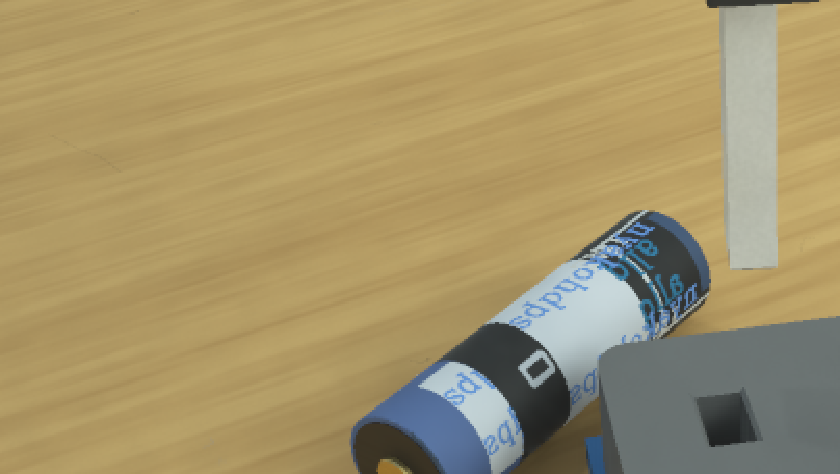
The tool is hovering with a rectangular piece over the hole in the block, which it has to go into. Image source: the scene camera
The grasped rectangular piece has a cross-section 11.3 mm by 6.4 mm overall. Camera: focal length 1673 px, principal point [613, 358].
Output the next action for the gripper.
Swing the rectangular piece's upper end 4 degrees closer to the camera, pivoting on its tip. Roll it 8 degrees counterclockwise, as seen from its upper end. Shift the rectangular piece 4 mm left and 6 mm closer to the camera. Then slide it straight in.
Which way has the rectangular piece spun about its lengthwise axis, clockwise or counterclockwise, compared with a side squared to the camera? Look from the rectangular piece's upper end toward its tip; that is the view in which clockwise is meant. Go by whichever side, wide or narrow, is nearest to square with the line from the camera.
Counterclockwise
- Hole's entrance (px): [725, 415]
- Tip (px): [750, 251]
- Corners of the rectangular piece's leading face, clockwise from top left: [728, 235], [766, 233], [772, 268], [733, 270]
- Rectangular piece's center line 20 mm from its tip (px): [748, 118]
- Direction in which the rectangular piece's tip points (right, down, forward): [0.06, 0.84, 0.54]
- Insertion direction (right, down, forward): [0.05, 0.81, 0.59]
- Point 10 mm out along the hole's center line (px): [725, 359]
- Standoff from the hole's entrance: 24 mm
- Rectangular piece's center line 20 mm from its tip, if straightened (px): [750, 122]
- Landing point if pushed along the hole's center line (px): [749, 391]
